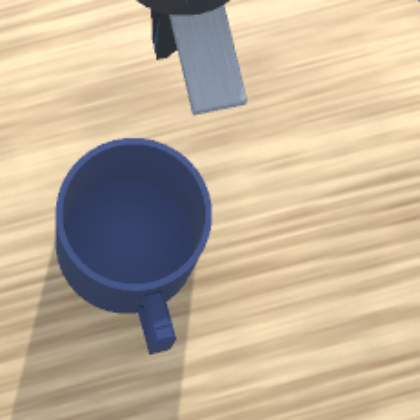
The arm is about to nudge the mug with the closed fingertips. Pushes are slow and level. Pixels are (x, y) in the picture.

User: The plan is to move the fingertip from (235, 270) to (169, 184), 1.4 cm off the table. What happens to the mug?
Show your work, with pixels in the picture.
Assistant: In the picture, it goes mostly up.
The center of mass is at (131, 241). Projected to the push's height, it's at (130, 248).
The push's line passes right of the center of mass.
Pushing up, right of the center of mass, turns it counterclockwise.
Answer: It slides, and turns counterclockwise by about 30° (seen from above).
